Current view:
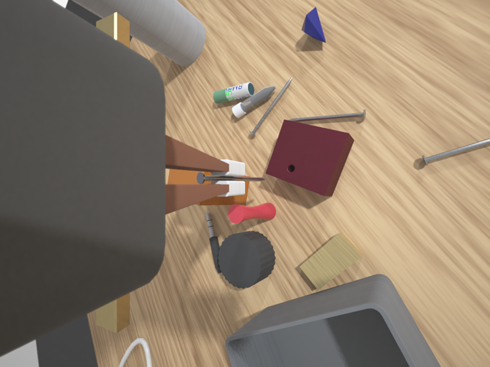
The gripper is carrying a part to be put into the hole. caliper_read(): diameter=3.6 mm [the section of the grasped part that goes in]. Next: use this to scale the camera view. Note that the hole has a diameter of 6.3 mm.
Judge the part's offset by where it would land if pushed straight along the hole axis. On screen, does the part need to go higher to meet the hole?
Yes
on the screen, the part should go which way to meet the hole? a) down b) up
b
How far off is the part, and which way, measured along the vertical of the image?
14 mm toward the bottom
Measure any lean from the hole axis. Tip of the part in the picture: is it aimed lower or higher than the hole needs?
higher
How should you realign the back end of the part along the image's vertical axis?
Tilt it up
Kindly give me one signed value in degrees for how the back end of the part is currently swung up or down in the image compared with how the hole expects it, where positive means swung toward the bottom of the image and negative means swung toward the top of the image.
+5°
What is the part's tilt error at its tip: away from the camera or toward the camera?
The tip is off by 7° toward the camera.
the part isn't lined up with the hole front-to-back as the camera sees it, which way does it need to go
forward, toward the camera
